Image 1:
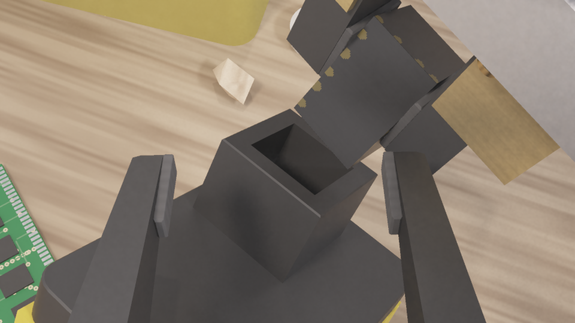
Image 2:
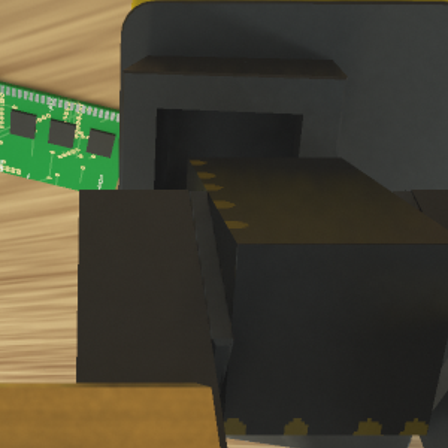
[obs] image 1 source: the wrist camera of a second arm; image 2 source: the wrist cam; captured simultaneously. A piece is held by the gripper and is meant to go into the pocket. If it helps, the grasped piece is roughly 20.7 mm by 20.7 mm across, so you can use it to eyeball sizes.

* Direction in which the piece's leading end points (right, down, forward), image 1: [-0.55, 0.59, 0.59]
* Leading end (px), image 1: (339, 127)
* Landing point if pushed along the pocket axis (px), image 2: (258, 197)
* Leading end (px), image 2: (257, 229)
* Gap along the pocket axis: 1.6 cm
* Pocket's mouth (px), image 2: (223, 180)
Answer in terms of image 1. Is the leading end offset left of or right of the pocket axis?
Right
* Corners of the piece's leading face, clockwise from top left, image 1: (293, 107), (332, 89), (382, 146), (347, 169)
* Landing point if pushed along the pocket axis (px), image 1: (315, 172)
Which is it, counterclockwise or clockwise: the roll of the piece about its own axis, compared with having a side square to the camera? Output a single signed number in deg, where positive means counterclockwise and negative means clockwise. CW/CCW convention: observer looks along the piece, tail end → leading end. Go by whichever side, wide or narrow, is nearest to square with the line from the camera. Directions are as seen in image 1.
-9
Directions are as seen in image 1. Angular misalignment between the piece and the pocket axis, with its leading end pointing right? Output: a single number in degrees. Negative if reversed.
-13
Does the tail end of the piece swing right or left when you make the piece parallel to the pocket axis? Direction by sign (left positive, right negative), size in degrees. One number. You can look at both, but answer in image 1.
13
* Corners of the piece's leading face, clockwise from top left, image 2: (187, 157), (341, 157), (322, 295), (180, 295)
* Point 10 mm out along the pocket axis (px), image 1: (318, 129)
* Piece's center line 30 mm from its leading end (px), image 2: (328, 332)
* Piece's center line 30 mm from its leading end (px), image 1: (415, 49)
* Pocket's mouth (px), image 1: (303, 156)
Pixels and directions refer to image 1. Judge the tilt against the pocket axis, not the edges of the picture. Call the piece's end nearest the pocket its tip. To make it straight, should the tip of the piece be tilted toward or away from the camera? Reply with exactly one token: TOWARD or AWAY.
TOWARD
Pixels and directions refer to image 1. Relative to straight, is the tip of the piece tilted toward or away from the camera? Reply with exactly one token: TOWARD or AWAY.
AWAY
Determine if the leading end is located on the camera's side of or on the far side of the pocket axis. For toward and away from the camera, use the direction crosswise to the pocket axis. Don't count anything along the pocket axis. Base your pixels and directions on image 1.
Camera's side
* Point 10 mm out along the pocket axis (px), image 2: (219, 198)
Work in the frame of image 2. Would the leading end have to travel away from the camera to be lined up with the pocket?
No
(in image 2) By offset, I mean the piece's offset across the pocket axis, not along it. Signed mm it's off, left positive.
-6 mm
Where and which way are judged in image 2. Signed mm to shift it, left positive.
6 mm
